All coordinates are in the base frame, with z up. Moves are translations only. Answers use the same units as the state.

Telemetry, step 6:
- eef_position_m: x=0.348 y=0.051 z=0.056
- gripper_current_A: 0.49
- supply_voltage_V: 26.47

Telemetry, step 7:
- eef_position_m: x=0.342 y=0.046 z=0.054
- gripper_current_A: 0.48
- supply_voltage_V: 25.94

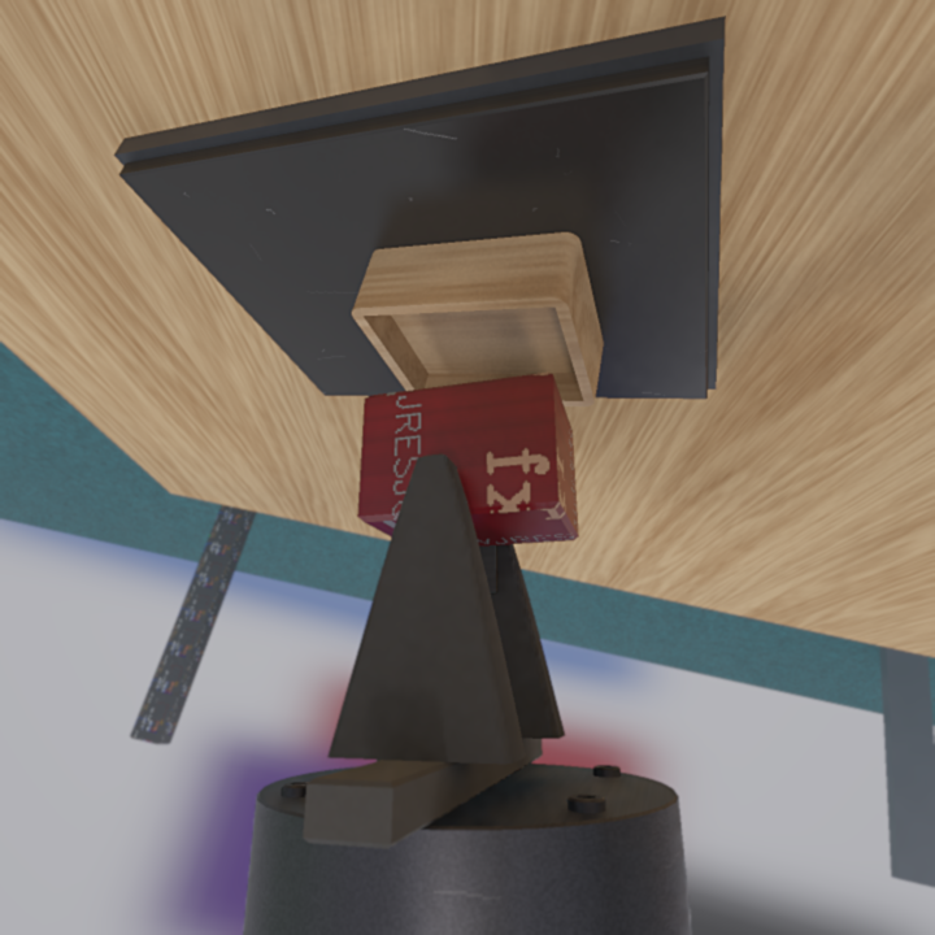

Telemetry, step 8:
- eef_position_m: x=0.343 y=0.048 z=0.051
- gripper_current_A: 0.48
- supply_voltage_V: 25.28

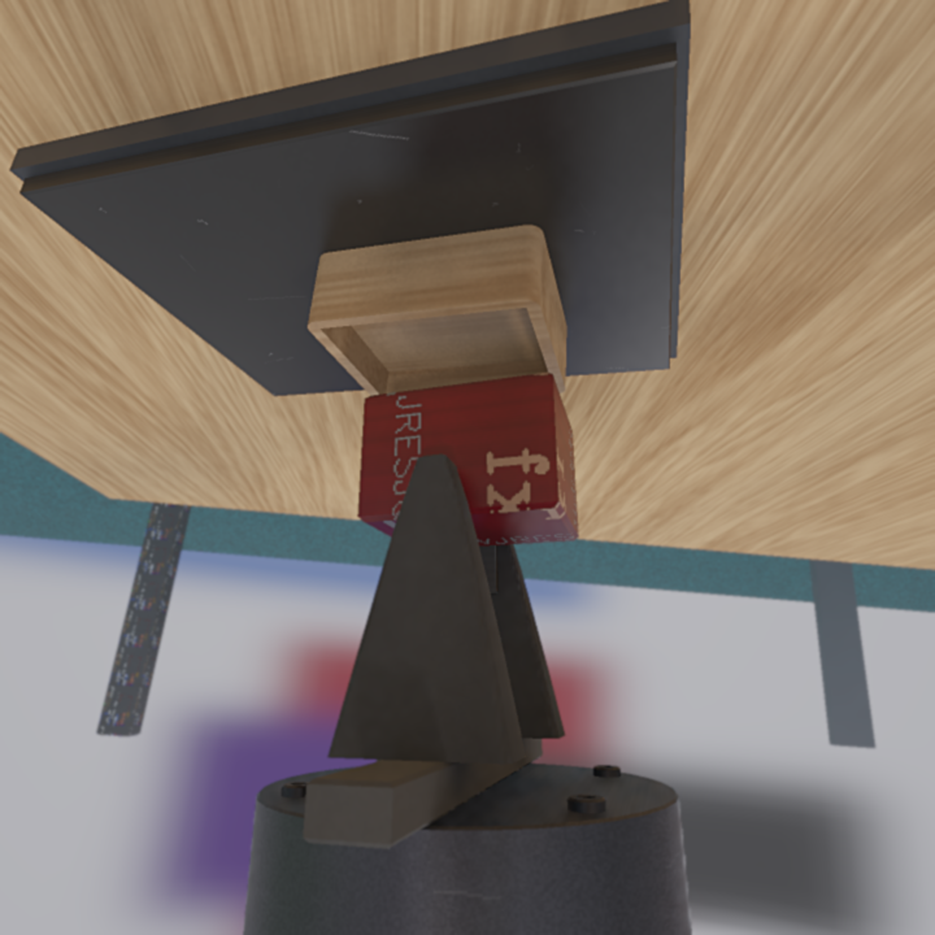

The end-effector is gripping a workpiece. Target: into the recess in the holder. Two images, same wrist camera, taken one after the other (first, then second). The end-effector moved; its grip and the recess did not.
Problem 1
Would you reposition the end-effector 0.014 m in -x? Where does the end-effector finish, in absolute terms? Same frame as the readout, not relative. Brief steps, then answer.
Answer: Now at x=0.343 y=0.048 z=0.051
Move by x=-0.014 y=0.000 z=0.000
x: 0.343 - 0.014 = 0.329
y: 0.048 + 0.000 = 0.048
z: 0.051 + 0.000 = 0.051
=> x=0.329 y=0.048 z=0.051

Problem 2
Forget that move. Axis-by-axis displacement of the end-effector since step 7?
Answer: x=0.001 y=0.002 z=-0.003

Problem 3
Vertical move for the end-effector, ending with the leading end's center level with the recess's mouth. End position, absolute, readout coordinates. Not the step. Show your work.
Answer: Now at x=0.343 y=0.048 z=0.051
Move by x=0.000 y=0.000 z=-0.011
x: 0.343 + 0.000 = 0.343
y: 0.048 + 0.000 = 0.048
z: 0.051 - 0.011 = 0.040
=> x=0.343 y=0.048 z=0.040
